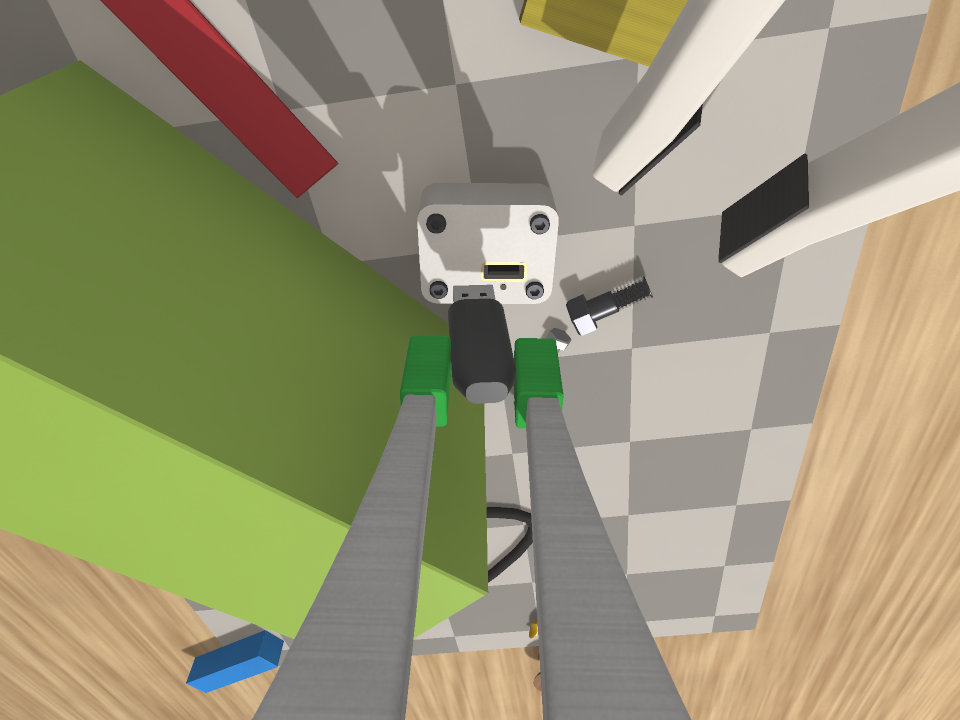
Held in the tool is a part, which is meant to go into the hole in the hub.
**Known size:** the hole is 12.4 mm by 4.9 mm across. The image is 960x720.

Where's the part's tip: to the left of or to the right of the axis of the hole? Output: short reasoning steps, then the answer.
Tip at (472, 291), hole at (504, 271)
Gap along the axis ≈ 7.1 mm
Pushed straight in, it lands at (472, 279)
Its miss has a component of 31.4 px to the left
Scale that way ≈ 3.25 px/mm
Offset = 31.4 / 3.25 = 9.7 mm
Answer: Left

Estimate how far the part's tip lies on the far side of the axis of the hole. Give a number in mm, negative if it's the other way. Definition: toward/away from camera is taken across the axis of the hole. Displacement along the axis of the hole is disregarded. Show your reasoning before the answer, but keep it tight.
Tip at (472, 291), hole at (504, 271)
Gap along the axis ≈ 7.1 mm
Pushed straight in, it lands at (472, 279)
Its miss has a component of 5.8 px further from the camera
Scale that way ≈ 2.83 px/mm
Offset = 5.8 / 2.83 = 2.0 mm
Answer: +2.0

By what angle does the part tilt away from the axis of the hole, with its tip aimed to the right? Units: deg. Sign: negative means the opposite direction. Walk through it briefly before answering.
Tip at (472, 291)
30 mm back along its center line: (481, 351)
If it were straight, that would be at (472, 351)
The difference has a component of 8.4 px to the right
At about 3.83 px/mm, that's 8.4 / 3.83 = 2.2 mm
Its rear end leans asin(2.2 / 30) = 4° that way, so its tip points to the left
Answer: -4

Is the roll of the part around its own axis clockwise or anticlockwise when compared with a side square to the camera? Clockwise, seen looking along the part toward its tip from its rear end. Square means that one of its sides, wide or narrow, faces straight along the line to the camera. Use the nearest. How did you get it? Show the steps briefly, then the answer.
Across its tip, its midline runs from (452, 291) to (492, 290)
Square to the camera, that would run from (453, 293) to (492, 288)
So it's rolled about 7° clockwise
Answer: Clockwise

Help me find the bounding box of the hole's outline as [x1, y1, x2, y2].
[483, 264, 524, 279]

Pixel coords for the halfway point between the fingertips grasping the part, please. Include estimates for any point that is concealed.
(482, 354)

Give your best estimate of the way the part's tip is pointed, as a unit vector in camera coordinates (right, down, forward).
[-0.08, -0.61, 0.78]

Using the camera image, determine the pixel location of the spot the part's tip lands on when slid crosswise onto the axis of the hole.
(504, 283)
